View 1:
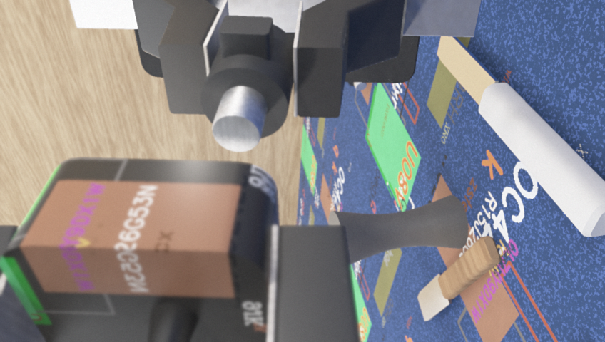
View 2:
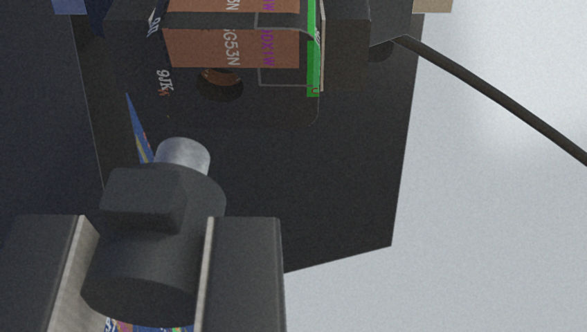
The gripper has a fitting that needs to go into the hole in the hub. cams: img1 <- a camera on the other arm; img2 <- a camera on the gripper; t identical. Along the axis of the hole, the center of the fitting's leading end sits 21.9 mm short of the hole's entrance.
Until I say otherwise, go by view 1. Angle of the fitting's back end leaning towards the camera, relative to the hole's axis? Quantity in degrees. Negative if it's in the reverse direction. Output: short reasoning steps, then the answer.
Tip at (236, 134)
20 mm back along its center line: (252, 78)
If it were straight, that would be at (248, 81)
The difference has a component of 3.3 px closer to the camera
At about 3.74 px/mm, that's 3.3 / 3.74 = 0.9 mm
Its back end leans asin(0.9 / 20) = 3° that way, so its tip points farther from the camera
So: 3
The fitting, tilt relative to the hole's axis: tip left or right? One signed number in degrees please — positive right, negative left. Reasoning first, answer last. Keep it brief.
Tip at (236, 134)
20 mm back along its center line: (252, 78)
If it were straight, that would be at (248, 81)
The difference has a component of 3.1 px right
At about 4.45 px/mm, that's 3.1 / 4.45 = 0.7 mm
Its back end leans asin(0.7 / 20) = 2° that way, so its tip points left
So: -2
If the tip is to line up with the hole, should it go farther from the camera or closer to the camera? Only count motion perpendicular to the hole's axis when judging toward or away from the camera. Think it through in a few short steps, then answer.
View 1: tip at (236, 134), hole at (198, 227)
View 2: tip at (184, 153), hole at (219, 85)
Let g be the gap along the axis, d the offset away from view 1's camera, and s the offset to the right in view 1
s ≈ 2.5 mm
In view 1 it looks 19.6 mm out along the axis: 0.76 g - 0.65 d + 0.01 s = 19.6
In view 2 it looks 13.6 mm out along the axis: 0.71 g + 0.61 d + 0.35 s = 13.6
Solving: g = 21.8 mm, d = -4.6 mm
So: farther
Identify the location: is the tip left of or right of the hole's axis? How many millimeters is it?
right, 2.5 mm
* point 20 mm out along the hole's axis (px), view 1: (217, 154)
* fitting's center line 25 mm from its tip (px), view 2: (152, 275)
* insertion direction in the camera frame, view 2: [0.01, -0.80, 0.59]
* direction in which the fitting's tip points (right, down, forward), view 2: [0.06, -0.78, 0.62]
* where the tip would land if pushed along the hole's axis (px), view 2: (199, 73)
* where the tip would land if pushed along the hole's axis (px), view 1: (217, 213)
